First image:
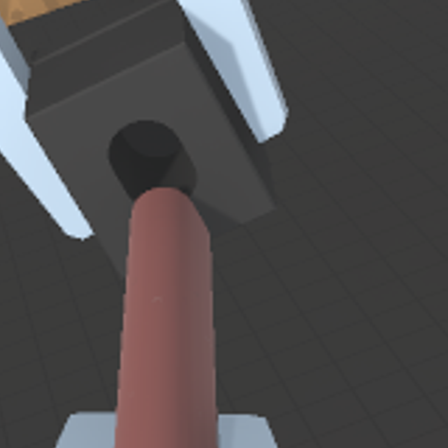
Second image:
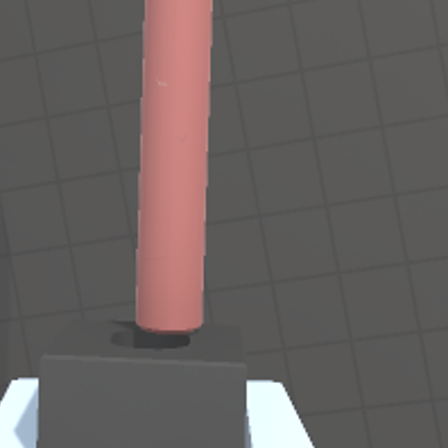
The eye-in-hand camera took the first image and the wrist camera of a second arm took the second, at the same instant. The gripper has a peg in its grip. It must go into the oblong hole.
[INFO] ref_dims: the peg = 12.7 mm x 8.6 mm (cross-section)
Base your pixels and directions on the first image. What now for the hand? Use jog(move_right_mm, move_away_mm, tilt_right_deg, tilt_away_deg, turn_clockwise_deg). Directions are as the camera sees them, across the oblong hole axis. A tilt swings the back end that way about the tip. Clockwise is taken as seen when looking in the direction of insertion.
jog(-2.0, -9.0, 2, 4, 1)
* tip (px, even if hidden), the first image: [170, 227]
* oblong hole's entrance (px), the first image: [152, 166]
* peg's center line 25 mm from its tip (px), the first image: [169, 318]
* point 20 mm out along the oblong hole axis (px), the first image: [155, 242]
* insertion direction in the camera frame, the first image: [-0.04, -0.41, 0.91]
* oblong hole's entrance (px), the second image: [150, 339]
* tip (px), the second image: [168, 323]
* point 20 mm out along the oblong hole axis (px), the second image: [155, 177]
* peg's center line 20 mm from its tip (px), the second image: [173, 171]
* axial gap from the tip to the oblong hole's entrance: 1 mm
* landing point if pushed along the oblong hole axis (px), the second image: [168, 328]
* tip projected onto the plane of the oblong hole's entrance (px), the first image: [170, 224]
